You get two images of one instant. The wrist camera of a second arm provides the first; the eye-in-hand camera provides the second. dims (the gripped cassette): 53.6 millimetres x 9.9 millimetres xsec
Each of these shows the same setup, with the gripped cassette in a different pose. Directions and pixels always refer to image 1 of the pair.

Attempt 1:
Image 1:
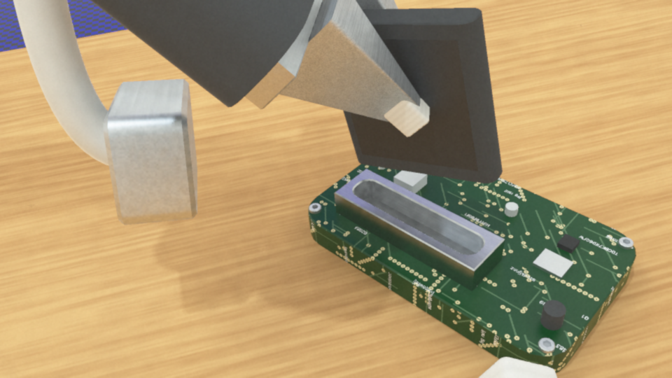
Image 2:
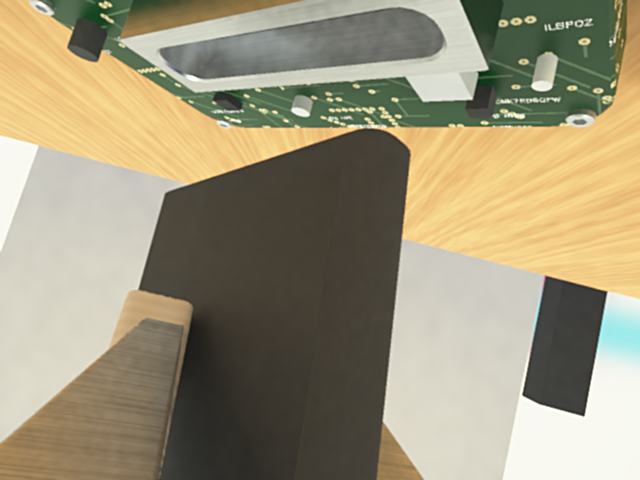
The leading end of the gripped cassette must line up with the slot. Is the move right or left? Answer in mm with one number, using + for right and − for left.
-3.4

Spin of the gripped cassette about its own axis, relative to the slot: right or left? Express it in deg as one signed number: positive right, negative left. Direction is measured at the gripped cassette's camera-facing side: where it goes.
11

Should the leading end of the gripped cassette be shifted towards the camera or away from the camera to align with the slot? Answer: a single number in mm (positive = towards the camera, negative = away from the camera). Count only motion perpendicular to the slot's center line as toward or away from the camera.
4.1

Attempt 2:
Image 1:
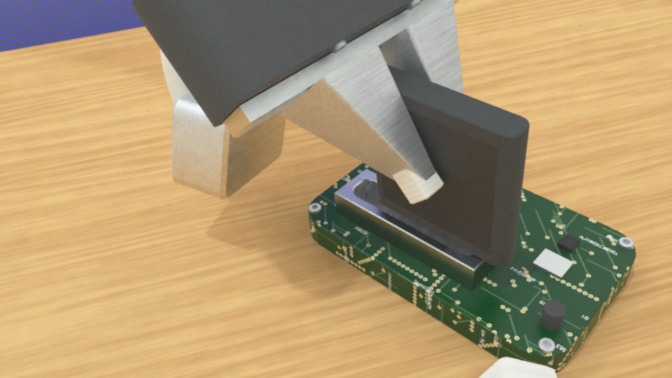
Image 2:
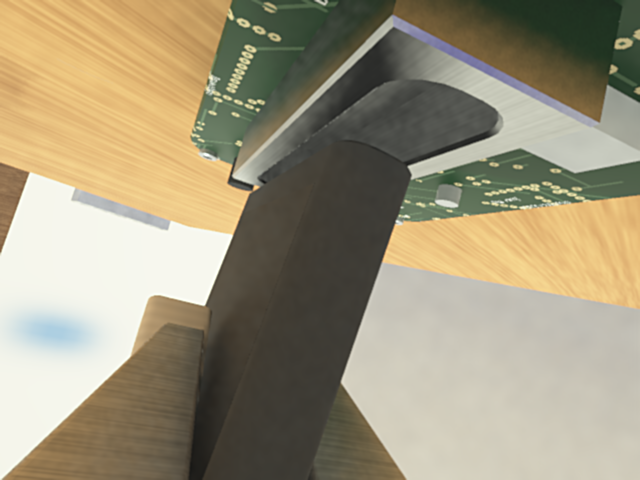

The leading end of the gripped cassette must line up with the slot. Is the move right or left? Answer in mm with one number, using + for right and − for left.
-9.9

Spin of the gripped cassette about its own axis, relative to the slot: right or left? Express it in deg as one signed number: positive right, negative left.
0

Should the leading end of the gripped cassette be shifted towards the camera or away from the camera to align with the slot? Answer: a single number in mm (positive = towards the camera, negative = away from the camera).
-6.6
